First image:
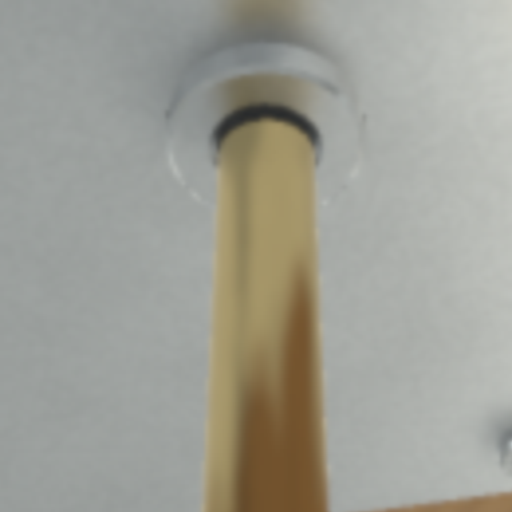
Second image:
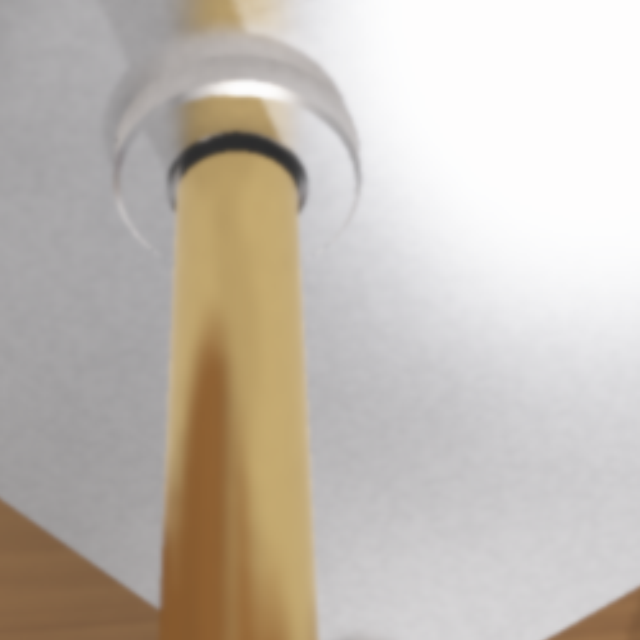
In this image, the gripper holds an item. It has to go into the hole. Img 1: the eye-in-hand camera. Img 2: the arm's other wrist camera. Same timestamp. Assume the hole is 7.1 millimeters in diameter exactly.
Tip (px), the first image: [266, 158]
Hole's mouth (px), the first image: [265, 148]
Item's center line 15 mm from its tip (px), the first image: [266, 326]
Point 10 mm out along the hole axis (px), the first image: [265, 252]
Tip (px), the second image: [237, 199]
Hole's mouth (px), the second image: [237, 187]
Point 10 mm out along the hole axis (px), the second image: [237, 317]
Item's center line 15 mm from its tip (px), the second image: [237, 408]
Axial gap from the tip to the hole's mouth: 1.1 mm
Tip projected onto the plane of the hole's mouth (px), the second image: [237, 186]
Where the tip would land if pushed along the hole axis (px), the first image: [266, 148]
